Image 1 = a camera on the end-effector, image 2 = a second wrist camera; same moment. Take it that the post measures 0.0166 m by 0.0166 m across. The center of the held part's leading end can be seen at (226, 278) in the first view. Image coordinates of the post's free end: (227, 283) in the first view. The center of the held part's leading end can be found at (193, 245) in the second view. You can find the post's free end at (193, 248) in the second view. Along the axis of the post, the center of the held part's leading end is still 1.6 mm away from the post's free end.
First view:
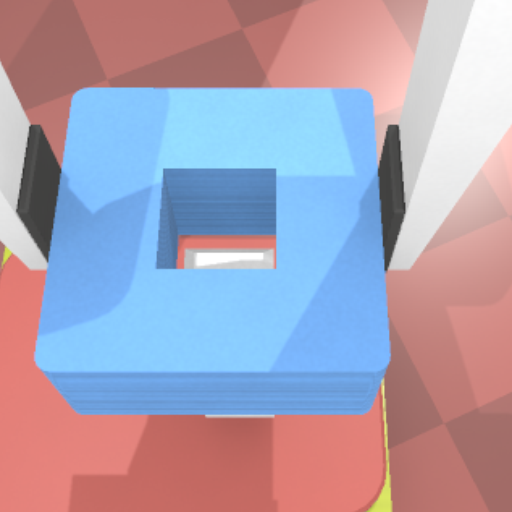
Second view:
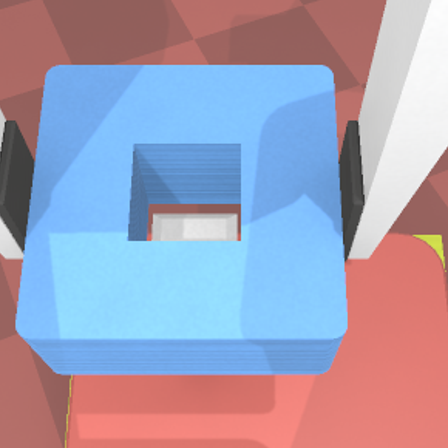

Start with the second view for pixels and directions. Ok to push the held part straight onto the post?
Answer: Yes. It's lined up and straight, so slide it straight on.
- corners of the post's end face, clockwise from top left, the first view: (194, 252), (262, 252), (262, 315), (190, 315)
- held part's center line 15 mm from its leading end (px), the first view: (220, 236)
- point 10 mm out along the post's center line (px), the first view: (224, 257)
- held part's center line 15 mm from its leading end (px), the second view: (188, 208)
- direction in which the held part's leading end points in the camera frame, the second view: [0.00, 0.37, 0.93]
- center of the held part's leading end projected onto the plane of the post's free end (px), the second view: (194, 249)
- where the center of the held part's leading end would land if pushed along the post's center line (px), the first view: (226, 282)
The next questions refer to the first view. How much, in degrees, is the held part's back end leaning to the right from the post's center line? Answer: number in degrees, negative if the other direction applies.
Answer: 0
